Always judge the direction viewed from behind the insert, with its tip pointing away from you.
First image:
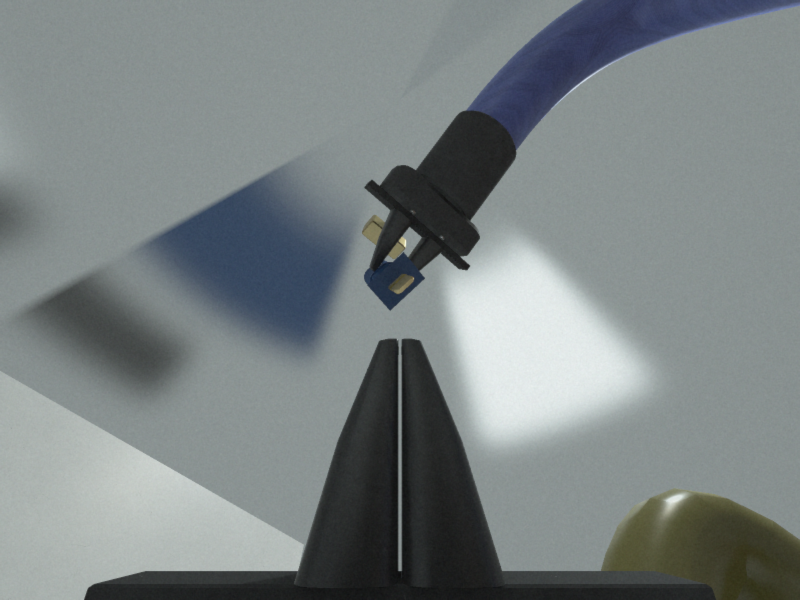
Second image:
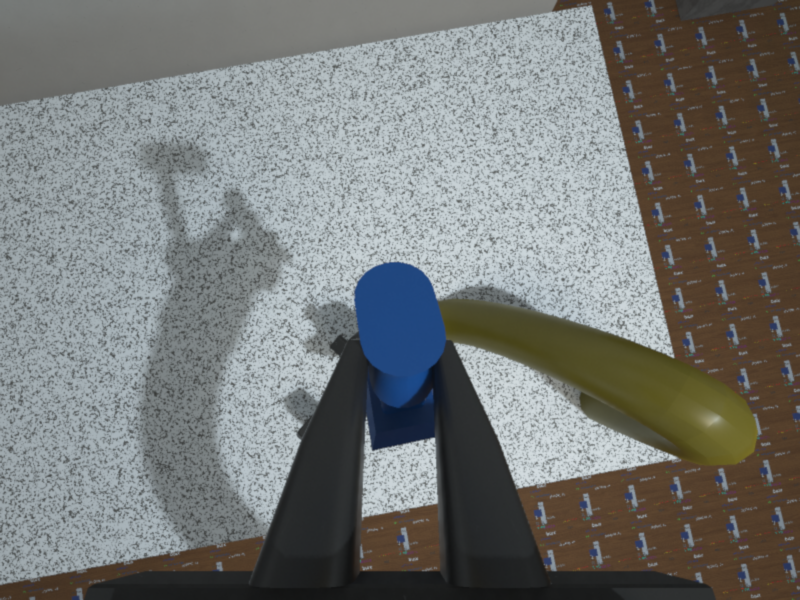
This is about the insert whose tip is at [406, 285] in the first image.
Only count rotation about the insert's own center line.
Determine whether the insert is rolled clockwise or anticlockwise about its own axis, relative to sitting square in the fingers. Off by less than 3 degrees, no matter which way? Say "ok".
Anticlockwise
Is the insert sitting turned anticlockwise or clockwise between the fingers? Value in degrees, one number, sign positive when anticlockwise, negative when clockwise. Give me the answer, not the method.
+11
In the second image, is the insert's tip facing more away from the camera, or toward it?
Away
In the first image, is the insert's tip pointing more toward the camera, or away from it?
Toward
